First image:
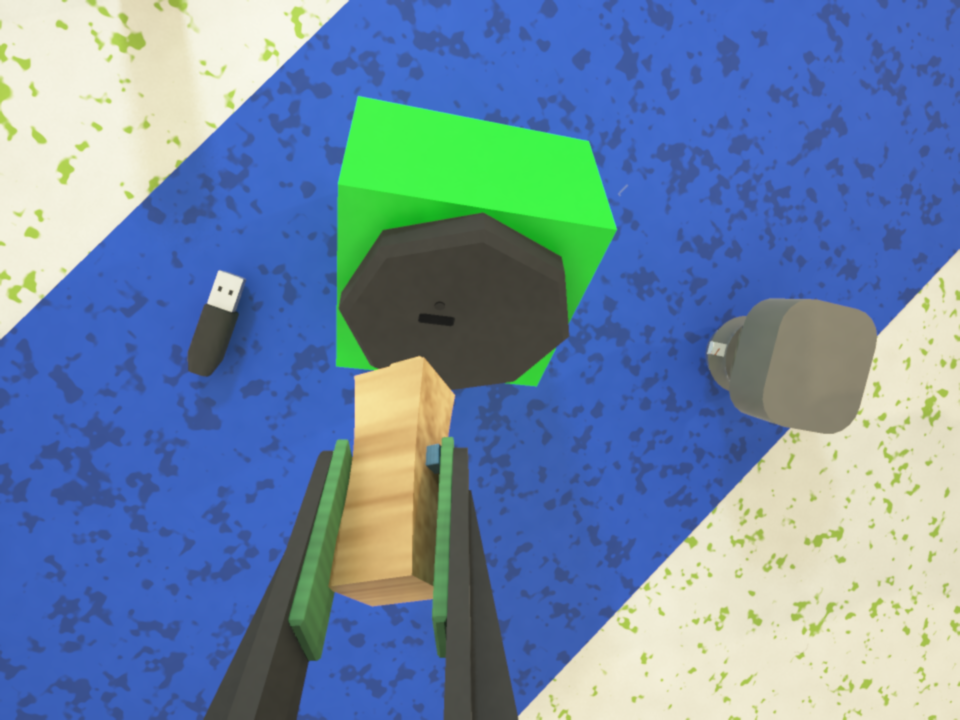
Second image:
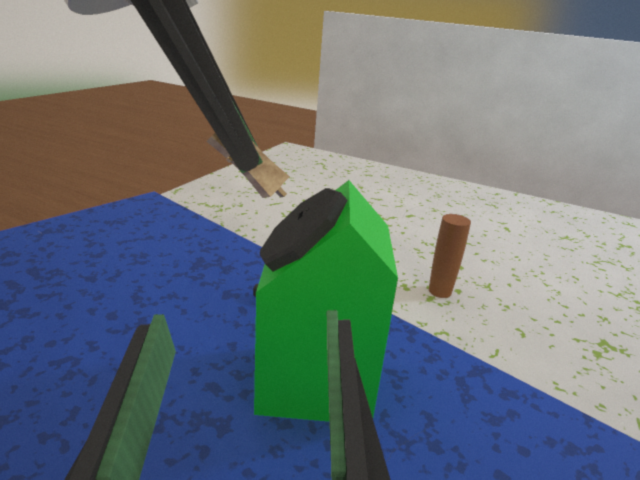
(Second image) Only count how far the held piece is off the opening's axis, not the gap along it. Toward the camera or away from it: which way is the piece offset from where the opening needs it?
Away
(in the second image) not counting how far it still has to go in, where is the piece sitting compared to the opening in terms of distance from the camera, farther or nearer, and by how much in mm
farther, 5.2 mm
